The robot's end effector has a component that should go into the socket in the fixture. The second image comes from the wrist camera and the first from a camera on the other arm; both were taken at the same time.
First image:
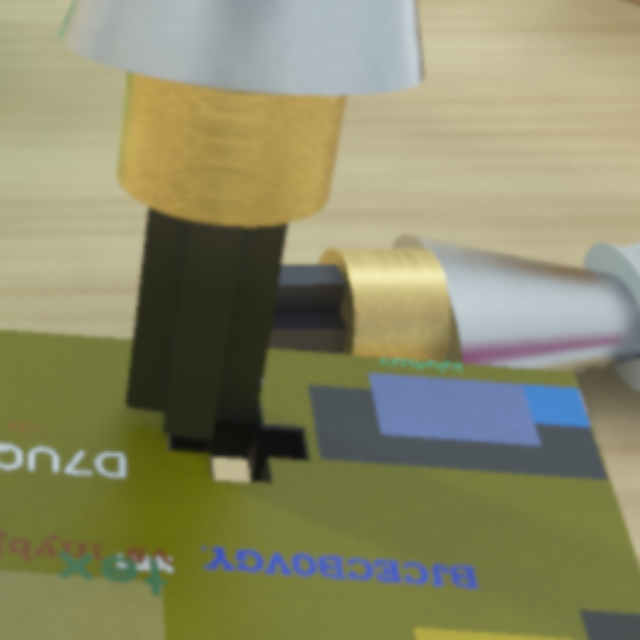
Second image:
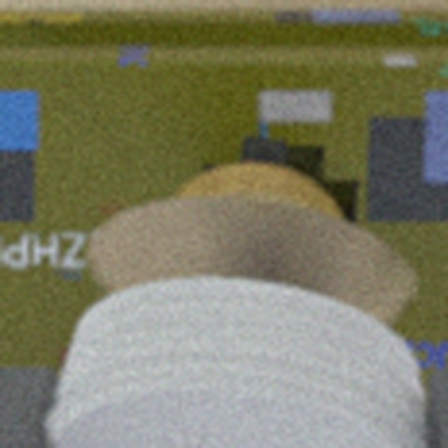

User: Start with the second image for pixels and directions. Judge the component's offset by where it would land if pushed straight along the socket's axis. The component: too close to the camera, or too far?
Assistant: Too close
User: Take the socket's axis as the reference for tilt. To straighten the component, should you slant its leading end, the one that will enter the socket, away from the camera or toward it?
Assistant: toward
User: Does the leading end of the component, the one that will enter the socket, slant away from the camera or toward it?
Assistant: away
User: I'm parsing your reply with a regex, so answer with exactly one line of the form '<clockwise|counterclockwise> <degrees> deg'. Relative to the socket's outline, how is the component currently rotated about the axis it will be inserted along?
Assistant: clockwise 8 deg
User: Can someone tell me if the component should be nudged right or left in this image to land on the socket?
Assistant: It should be nudged right.
